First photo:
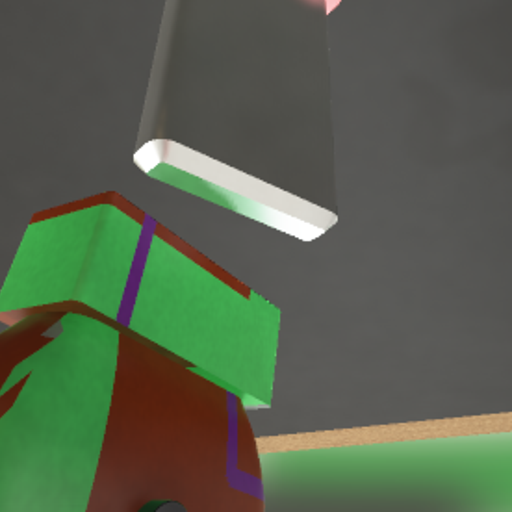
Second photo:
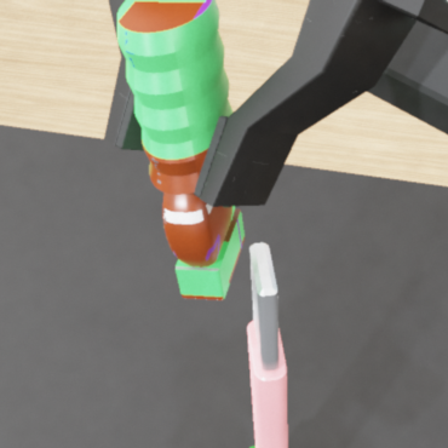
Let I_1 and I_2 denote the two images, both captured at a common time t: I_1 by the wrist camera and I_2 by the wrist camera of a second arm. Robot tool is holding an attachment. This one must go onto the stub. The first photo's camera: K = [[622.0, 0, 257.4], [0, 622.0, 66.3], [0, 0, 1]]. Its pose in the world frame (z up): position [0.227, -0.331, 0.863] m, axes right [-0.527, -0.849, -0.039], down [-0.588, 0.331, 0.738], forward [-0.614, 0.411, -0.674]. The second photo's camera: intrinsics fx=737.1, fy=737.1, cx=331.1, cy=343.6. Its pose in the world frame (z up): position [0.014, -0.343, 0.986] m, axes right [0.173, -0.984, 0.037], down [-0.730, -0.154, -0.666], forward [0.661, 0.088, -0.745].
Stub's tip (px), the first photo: (240, 204)
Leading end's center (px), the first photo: (166, 265)
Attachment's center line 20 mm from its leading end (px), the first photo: (117, 463)
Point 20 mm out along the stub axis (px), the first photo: (226, 420)
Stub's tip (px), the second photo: (263, 265)
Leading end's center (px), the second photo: (214, 266)
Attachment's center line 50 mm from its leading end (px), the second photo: (186, 115)
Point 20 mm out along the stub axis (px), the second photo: (260, 213)
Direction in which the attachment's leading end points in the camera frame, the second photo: [0.03, 0.71, 0.70]
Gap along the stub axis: 0.0014 m
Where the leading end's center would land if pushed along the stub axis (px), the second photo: (215, 270)
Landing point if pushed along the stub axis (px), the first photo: (168, 253)

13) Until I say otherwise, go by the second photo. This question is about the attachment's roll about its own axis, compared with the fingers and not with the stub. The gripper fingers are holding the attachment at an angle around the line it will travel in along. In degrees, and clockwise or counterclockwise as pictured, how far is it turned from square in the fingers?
30.8 degrees, counterclockwise

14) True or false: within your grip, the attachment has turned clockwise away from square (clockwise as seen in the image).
False

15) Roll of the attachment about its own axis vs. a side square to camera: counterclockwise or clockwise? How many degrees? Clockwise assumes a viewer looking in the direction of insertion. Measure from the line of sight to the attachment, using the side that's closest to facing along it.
Clockwise, 19.9°

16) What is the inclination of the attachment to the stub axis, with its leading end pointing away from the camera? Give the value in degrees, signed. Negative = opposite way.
-4.1

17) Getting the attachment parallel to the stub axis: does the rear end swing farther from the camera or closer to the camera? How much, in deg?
Closer, 4.1°

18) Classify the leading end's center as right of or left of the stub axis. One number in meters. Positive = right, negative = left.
-0.0148

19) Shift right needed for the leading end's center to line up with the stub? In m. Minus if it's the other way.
0.0148

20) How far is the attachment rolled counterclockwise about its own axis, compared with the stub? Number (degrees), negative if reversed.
-17.7

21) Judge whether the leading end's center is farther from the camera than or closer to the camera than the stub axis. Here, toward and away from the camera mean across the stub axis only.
Closer

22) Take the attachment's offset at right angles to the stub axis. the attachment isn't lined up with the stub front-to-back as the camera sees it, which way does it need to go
back, away from the camera

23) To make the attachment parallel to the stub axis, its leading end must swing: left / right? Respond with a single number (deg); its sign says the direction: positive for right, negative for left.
-3.6
